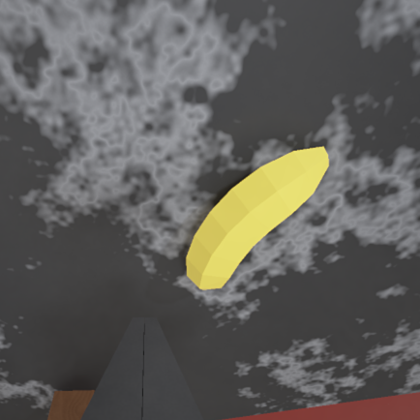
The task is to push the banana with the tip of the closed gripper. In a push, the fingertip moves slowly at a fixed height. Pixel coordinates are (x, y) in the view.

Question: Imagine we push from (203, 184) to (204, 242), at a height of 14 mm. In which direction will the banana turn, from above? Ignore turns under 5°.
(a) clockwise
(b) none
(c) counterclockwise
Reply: c
